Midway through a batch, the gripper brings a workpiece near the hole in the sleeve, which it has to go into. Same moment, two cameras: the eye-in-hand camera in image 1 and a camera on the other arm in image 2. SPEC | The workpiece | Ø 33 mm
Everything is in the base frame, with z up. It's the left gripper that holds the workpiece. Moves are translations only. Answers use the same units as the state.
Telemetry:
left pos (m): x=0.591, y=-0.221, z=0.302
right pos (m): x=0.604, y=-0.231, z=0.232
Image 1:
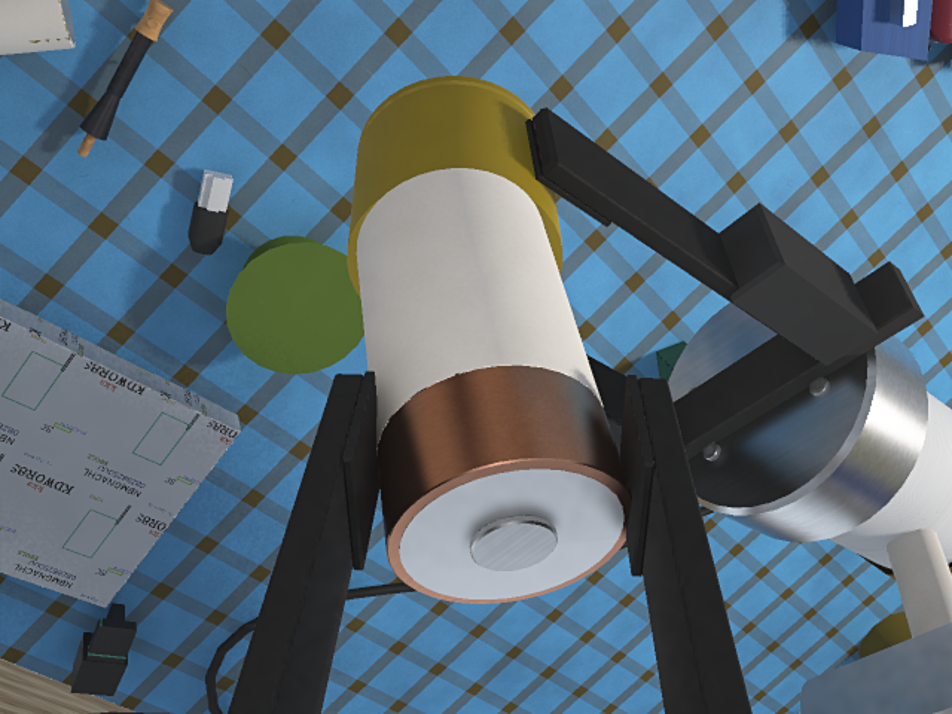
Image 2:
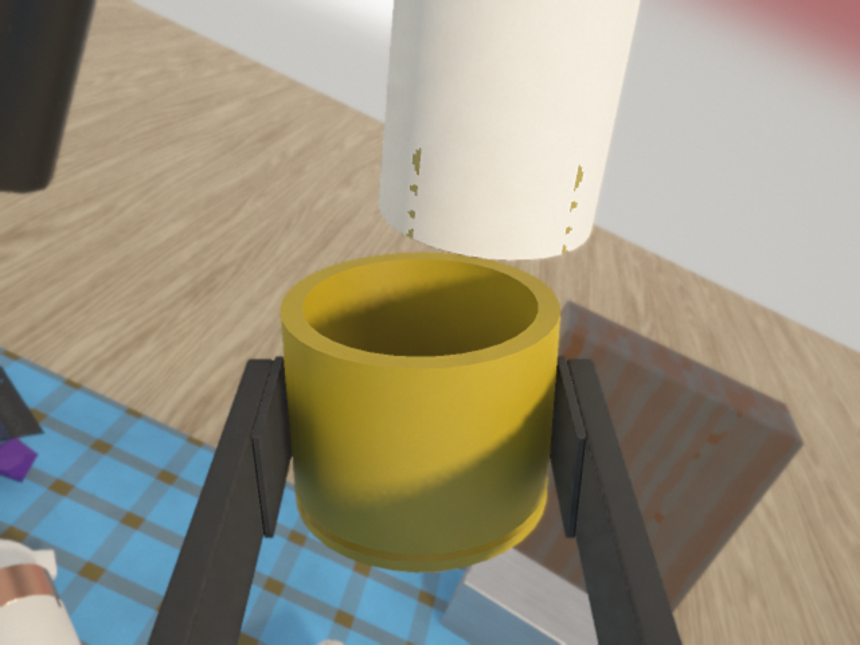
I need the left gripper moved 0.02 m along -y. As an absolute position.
x=0.591, y=-0.241, z=0.302
